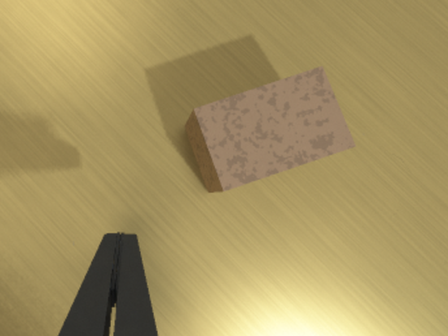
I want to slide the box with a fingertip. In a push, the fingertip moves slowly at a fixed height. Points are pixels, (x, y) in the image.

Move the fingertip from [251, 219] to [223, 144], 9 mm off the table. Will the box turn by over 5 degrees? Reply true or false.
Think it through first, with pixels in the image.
In the image, it goes mostly up.
The center of mass is at [260, 135]. Projected to the push's height, it's at [253, 138].
The push's line passes left of the center of mass.
Pushing up, left of the center of mass, turns it clockwise.
Answer: true
